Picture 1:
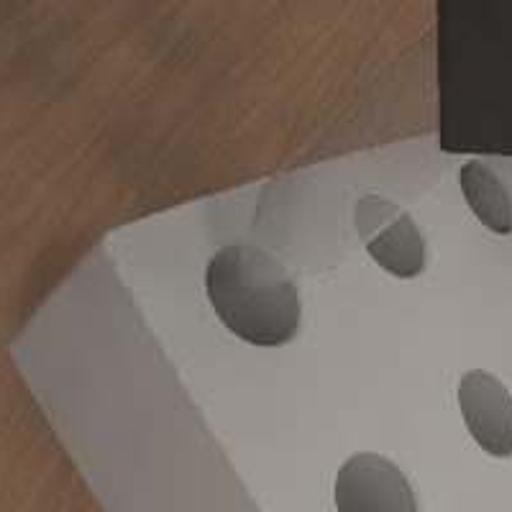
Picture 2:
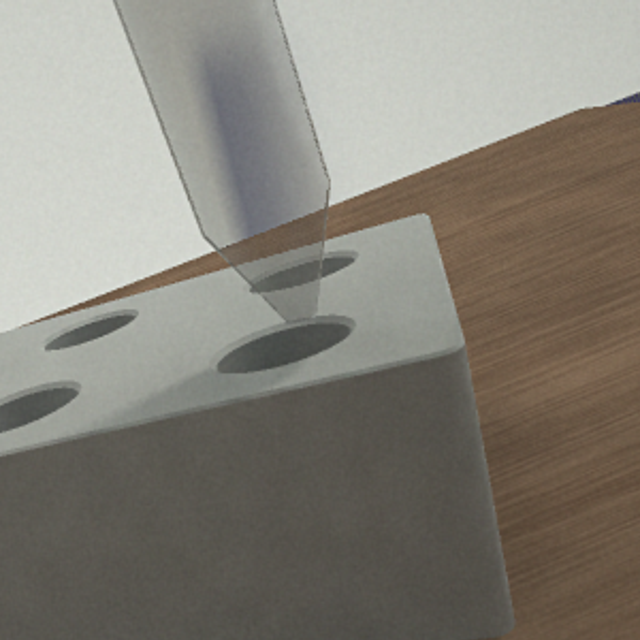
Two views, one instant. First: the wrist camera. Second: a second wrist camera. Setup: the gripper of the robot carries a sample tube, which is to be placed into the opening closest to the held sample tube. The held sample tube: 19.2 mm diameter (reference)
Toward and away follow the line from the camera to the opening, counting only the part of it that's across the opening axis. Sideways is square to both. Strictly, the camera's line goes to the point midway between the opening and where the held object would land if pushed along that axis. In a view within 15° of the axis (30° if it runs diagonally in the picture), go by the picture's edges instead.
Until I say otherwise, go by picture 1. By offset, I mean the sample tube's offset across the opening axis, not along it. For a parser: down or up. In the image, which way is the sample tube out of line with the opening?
up

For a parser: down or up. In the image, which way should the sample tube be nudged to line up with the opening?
down

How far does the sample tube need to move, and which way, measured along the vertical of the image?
3 mm toward the bottom

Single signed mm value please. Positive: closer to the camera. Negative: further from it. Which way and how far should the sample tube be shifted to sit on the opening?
-4

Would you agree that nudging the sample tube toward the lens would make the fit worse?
Yes

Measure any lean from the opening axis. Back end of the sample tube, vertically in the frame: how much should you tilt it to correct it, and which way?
6°, down

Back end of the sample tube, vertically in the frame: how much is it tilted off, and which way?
6°, up
